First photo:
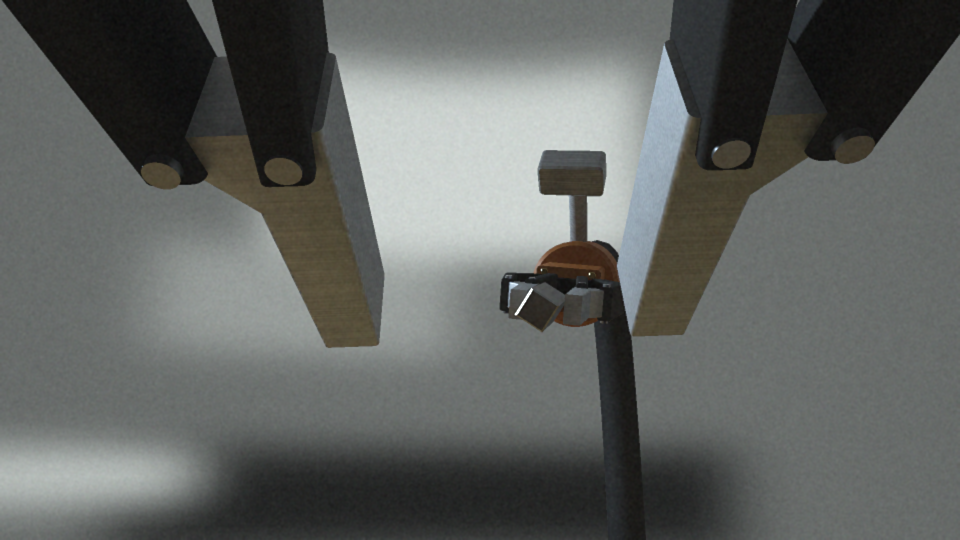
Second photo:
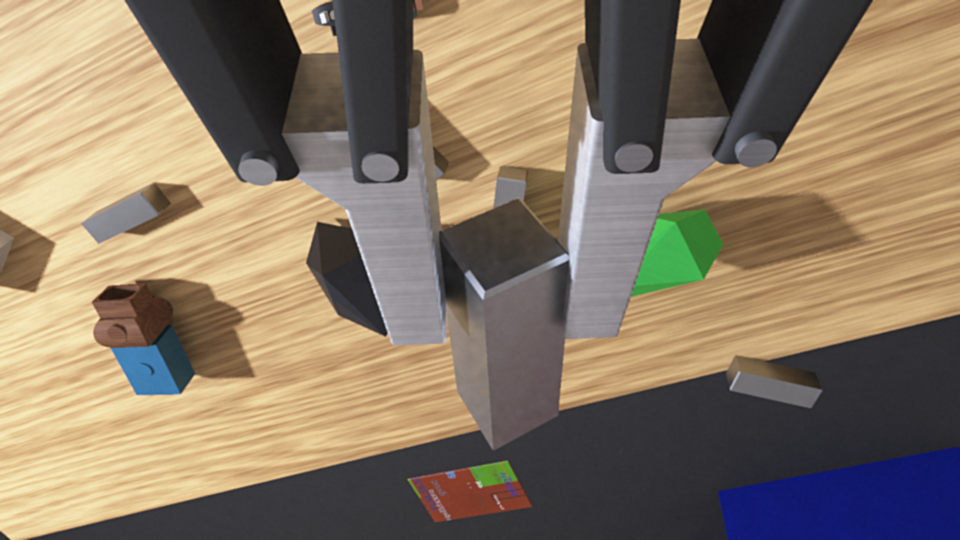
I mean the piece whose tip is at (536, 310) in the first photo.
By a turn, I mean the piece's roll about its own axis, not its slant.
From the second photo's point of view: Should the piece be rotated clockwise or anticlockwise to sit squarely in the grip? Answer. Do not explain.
Clockwise
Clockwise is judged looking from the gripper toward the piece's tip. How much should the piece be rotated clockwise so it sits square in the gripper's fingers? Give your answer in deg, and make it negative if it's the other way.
28
